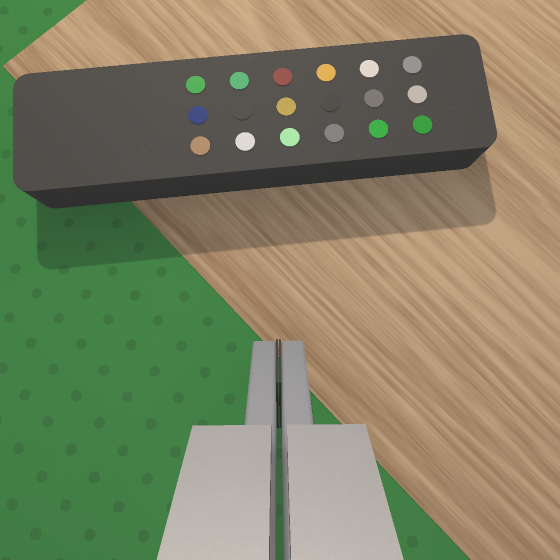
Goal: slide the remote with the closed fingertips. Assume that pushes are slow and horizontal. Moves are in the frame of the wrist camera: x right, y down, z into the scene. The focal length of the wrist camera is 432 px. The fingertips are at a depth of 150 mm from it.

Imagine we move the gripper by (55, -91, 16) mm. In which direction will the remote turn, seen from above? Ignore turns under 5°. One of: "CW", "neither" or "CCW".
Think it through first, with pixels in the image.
The push goes from (278, 359) to (421, 116).
In the image, it goes mostly up.
The center of mass is at (254, 123).
The push's line passes right of the center of mass.
Pushing up, right of the center of mass, turns it counterclockwise.
Answer: CCW

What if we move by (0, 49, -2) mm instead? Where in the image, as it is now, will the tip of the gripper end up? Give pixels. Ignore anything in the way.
(279, 503)

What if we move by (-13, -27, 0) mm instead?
(240, 281)

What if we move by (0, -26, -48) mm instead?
(277, 285)
